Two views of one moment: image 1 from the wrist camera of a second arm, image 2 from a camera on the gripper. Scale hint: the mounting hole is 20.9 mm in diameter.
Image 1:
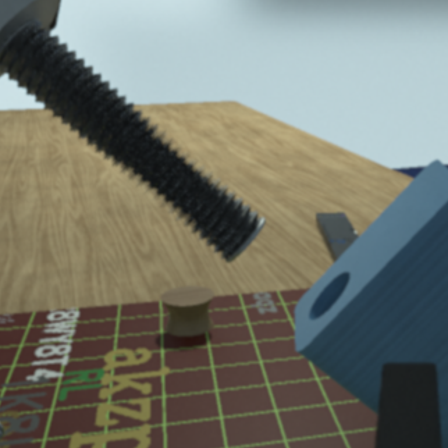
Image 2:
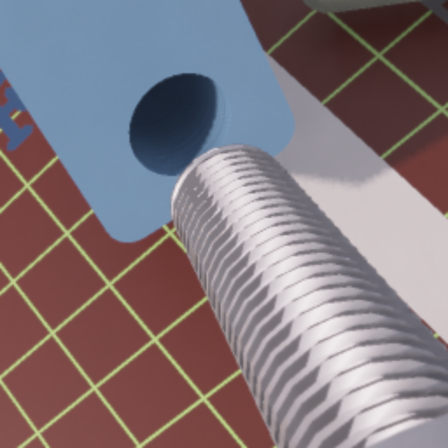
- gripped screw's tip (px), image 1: (247, 241)
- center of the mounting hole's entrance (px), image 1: (329, 295)
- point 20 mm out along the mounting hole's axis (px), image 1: (285, 259)
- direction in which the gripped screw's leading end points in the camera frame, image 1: [0.72, 0.65, 0.24]
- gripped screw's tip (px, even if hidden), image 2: (225, 198)
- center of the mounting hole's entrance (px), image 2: (179, 126)
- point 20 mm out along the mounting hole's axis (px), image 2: (202, 155)
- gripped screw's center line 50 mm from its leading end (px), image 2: (315, 336)
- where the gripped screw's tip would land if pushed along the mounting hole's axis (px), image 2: (184, 143)
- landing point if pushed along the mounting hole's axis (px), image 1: (321, 302)

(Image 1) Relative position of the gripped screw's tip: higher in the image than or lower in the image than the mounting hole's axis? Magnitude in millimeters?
lower, 3.5 mm

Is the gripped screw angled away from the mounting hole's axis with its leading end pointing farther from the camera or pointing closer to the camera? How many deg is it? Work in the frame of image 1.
closer, 1°

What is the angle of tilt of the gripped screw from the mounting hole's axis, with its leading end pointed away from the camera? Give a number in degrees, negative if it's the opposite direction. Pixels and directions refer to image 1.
-1

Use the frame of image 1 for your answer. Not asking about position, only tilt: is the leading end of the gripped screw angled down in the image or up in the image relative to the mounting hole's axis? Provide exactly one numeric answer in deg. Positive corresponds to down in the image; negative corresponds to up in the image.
1

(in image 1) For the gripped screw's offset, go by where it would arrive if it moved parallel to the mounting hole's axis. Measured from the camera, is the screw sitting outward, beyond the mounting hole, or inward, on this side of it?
Outward

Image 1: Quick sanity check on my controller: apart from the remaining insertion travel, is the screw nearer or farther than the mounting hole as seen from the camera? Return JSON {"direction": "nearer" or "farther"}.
{"direction": "farther"}
